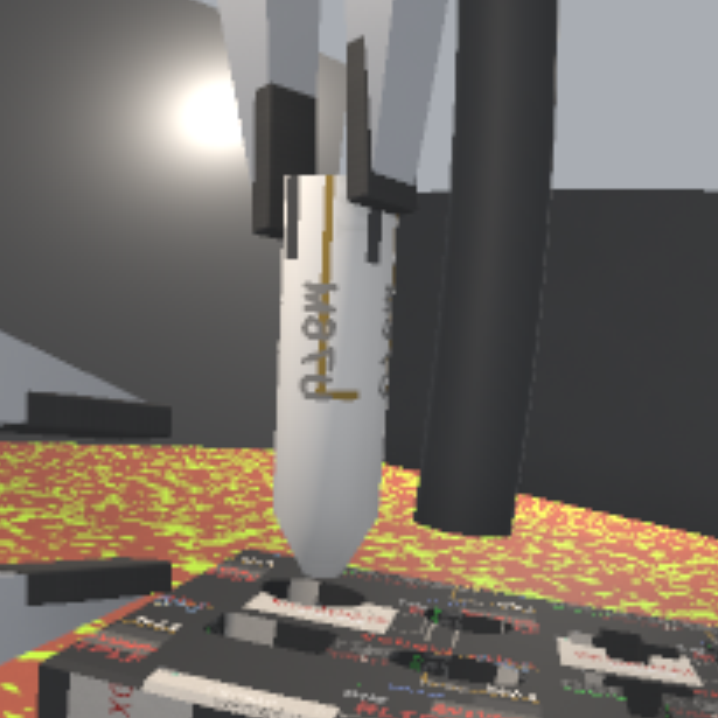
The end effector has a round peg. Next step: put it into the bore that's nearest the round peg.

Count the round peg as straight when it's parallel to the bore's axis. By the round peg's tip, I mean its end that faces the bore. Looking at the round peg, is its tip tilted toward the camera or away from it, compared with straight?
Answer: away
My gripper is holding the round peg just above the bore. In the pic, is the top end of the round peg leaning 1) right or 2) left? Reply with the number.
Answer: 2
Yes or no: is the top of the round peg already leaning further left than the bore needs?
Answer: yes
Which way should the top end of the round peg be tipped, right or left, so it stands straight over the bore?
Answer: It should be tipped right.
